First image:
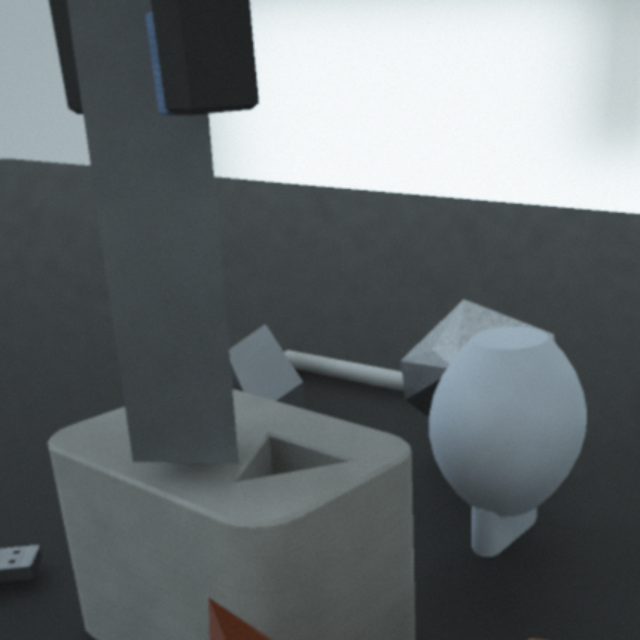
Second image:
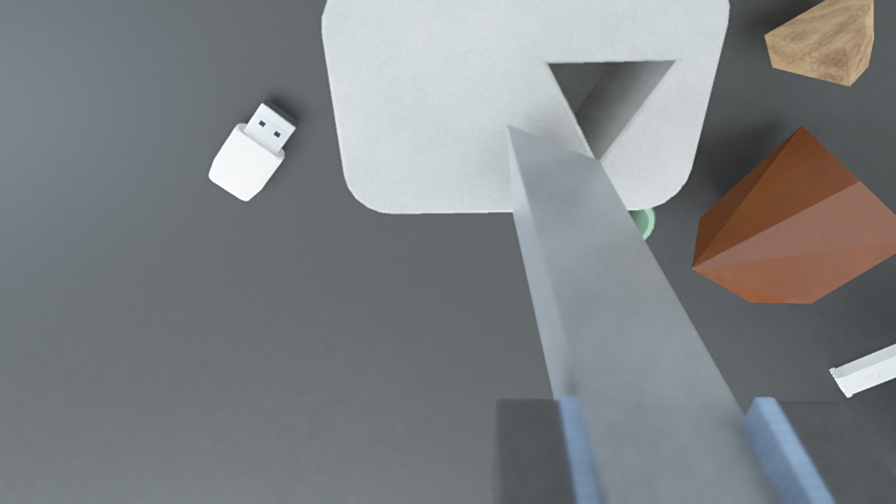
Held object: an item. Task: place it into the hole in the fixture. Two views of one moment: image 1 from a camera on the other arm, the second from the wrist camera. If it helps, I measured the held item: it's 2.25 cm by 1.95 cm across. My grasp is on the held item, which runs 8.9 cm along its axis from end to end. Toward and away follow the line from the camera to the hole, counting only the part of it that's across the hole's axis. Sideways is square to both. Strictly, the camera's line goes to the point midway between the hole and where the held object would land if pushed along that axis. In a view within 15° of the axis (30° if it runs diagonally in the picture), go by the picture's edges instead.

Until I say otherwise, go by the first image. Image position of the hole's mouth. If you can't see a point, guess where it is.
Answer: (285, 457)
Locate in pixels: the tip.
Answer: (193, 449)
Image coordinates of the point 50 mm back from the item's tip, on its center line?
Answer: (168, 214)
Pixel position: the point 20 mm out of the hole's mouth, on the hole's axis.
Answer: (277, 370)
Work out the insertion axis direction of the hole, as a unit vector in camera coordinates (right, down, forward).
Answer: [0.02, 0.92, 0.40]
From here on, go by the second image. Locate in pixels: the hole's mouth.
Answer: (607, 99)
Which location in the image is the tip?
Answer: (539, 168)
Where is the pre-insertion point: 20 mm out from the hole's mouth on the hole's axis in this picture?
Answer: (631, 136)
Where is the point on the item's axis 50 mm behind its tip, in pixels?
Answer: (593, 323)
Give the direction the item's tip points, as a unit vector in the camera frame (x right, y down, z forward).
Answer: [-0.02, -0.57, 0.82]
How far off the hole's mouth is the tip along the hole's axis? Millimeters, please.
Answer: 3.4 mm
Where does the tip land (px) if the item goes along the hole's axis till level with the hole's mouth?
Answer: (537, 161)
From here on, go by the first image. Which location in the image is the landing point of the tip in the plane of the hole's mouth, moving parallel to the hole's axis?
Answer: (195, 463)
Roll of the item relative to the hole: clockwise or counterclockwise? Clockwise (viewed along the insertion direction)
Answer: Clockwise
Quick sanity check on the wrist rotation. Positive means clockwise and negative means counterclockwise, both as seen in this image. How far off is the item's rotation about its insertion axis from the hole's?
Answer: 24°
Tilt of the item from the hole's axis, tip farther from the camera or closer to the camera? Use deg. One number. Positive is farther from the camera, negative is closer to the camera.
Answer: +2
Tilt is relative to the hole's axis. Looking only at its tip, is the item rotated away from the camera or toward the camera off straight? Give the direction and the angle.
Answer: Away from the camera, 2°
